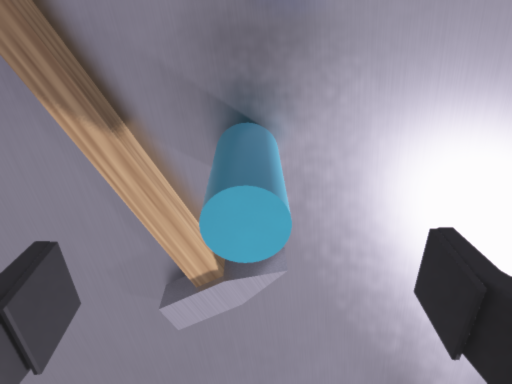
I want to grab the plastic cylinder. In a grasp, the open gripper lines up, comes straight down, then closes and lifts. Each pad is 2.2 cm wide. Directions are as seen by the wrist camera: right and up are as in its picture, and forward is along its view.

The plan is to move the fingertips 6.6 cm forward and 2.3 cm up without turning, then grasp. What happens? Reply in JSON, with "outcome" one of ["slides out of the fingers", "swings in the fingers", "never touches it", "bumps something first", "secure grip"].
{"outcome": "secure grip"}

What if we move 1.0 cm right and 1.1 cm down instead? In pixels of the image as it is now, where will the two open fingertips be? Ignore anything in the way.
(107, 315) and (456, 302)

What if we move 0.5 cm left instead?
(53, 273) and (402, 260)

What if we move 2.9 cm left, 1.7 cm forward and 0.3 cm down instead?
(10, 269) and (305, 258)

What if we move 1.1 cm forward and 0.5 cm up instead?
(90, 248) and (403, 237)
